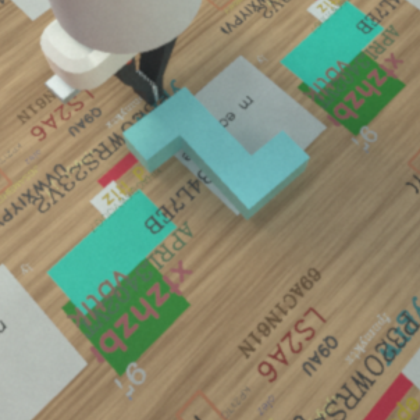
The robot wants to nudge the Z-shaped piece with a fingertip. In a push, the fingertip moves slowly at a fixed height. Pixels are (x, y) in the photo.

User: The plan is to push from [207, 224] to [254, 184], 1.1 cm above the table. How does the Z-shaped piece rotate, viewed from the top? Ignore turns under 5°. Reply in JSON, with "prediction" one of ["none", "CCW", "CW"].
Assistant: {"prediction": "CCW"}
